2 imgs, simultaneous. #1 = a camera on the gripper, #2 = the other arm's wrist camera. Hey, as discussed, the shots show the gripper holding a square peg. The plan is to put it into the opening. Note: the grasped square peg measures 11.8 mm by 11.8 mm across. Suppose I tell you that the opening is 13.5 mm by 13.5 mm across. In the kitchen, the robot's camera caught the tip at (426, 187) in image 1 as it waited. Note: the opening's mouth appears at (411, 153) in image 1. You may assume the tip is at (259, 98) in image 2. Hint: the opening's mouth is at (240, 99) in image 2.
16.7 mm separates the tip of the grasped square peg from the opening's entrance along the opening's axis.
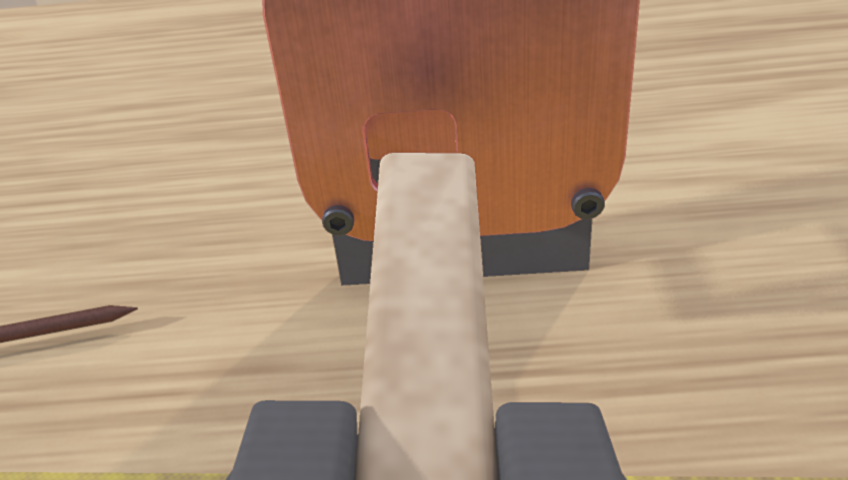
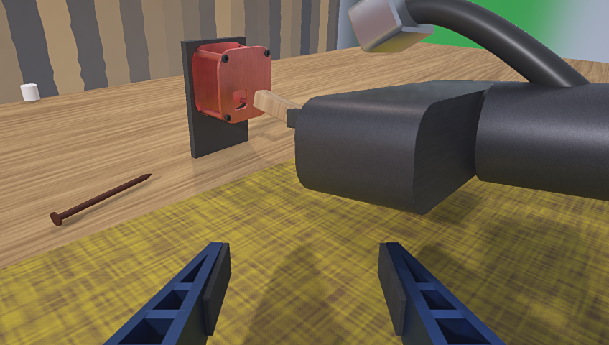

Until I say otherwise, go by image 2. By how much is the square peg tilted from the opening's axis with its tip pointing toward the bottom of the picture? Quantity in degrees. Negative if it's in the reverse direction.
-8
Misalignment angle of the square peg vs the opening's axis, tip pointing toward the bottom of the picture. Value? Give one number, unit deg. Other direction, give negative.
-8
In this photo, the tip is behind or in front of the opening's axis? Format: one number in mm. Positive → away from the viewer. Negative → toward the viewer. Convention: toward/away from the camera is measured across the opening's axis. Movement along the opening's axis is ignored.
1.0
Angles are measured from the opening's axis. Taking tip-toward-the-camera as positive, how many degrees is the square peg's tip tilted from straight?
2 degrees
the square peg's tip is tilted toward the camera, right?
yes
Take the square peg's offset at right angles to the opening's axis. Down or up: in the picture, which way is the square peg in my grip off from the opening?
up
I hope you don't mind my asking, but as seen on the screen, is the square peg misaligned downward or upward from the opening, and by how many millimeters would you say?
Upward, 4.4 mm
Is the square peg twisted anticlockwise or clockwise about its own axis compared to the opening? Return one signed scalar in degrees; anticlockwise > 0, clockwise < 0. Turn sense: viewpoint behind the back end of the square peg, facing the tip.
-5
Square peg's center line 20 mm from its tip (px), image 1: (426, 304)
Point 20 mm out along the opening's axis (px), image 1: (409, 227)
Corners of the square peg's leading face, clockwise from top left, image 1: (384, 153), (470, 154), (466, 218), (386, 217)
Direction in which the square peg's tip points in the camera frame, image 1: [0.01, -0.69, 0.73]
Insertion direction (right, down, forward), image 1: [0.01, -0.57, 0.82]
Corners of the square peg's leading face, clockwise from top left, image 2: (255, 91), (266, 90), (263, 104), (252, 106)
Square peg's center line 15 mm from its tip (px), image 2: (275, 105)
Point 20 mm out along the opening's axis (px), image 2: (260, 105)
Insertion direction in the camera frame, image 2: [-0.78, -0.29, 0.56]
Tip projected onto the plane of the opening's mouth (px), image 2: (243, 93)
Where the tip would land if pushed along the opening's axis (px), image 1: (426, 129)
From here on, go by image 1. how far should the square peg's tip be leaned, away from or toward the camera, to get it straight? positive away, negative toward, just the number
+8°
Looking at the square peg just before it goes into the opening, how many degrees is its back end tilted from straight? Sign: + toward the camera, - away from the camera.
-8°
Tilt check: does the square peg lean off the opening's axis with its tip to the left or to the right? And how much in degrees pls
0°
